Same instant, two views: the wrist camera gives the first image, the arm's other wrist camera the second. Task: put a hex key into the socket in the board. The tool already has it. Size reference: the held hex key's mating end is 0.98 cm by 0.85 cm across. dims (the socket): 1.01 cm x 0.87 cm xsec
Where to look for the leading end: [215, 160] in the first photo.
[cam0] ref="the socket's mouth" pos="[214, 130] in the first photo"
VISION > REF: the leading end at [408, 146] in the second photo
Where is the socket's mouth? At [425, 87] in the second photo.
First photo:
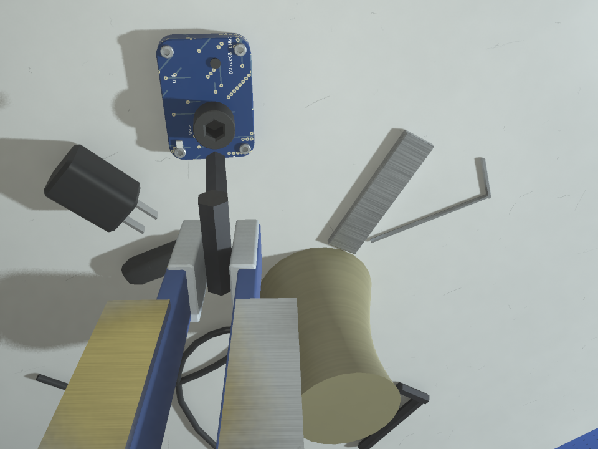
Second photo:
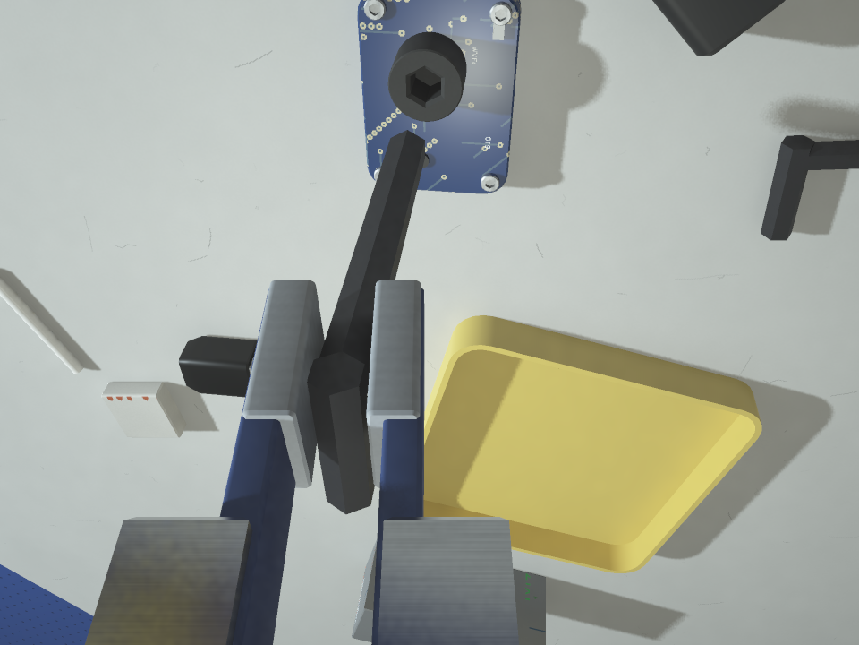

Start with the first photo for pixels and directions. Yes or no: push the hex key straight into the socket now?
Yes. It's lined up and straight, so push it straight in.
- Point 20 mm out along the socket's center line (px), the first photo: [215, 147]
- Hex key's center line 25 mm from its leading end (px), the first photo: [216, 187]
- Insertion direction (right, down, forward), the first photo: [-0.15, -0.56, 0.82]
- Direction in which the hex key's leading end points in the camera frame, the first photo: [-0.15, -0.55, 0.82]
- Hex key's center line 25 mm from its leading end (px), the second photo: [392, 203]
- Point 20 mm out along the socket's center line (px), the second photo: [415, 120]
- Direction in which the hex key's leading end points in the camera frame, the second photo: [0.12, -0.67, 0.73]
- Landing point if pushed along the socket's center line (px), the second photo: [425, 87]
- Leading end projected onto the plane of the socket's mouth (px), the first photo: [214, 130]
